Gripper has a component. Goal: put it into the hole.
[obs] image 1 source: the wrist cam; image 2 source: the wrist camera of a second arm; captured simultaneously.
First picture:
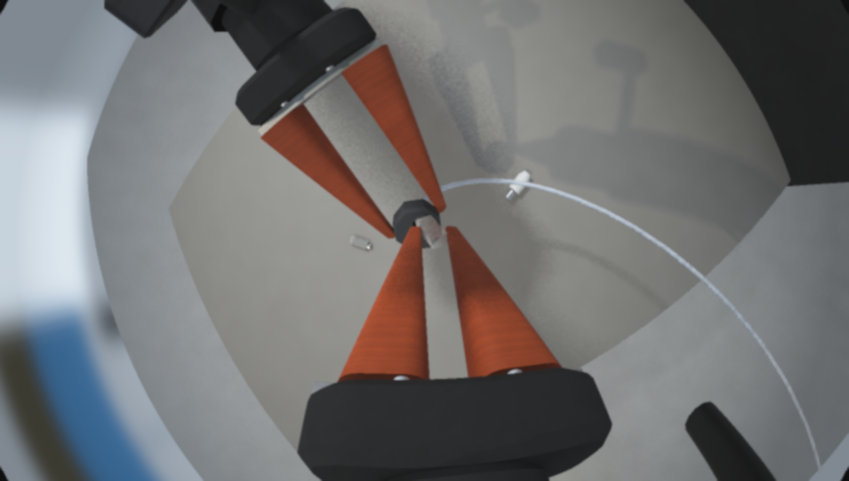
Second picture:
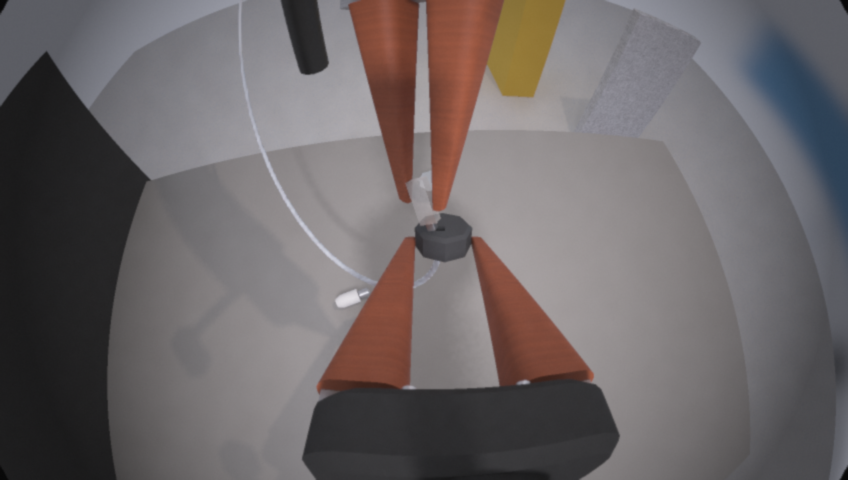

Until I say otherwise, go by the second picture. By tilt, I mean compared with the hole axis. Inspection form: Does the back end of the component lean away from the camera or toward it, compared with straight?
The back end leans 9° away from the camera.
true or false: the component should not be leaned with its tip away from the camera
false
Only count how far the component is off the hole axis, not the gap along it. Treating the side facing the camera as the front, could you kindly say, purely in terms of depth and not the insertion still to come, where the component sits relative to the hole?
In front of it
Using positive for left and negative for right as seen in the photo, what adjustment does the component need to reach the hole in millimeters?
-4.3 mm
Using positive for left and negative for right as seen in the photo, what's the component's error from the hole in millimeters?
+4.3 mm
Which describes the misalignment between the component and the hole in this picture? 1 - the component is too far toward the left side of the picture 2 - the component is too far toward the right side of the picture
1
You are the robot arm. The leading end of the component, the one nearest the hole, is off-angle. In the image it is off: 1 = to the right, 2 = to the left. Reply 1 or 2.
1
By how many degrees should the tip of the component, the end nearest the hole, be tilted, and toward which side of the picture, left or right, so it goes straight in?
18° to the left
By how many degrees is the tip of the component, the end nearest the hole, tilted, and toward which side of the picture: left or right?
18° to the right
